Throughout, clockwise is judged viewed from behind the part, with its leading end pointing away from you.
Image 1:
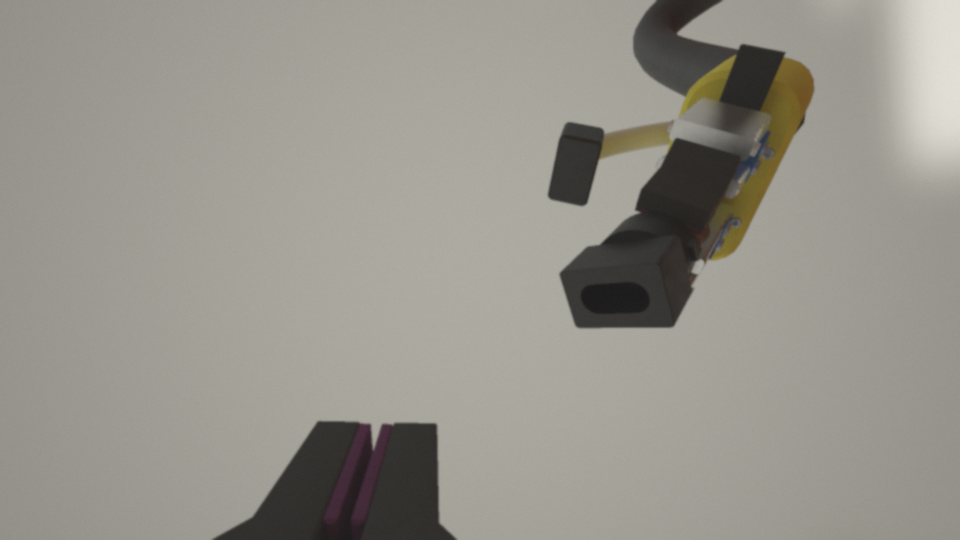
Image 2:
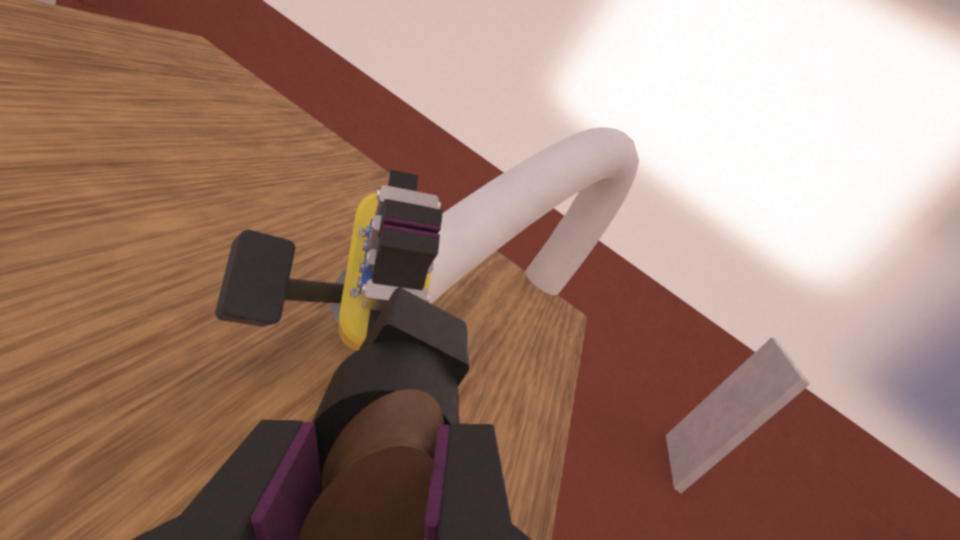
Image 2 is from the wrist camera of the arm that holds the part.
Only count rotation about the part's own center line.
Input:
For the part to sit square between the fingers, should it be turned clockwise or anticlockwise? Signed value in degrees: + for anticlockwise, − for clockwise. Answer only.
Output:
31
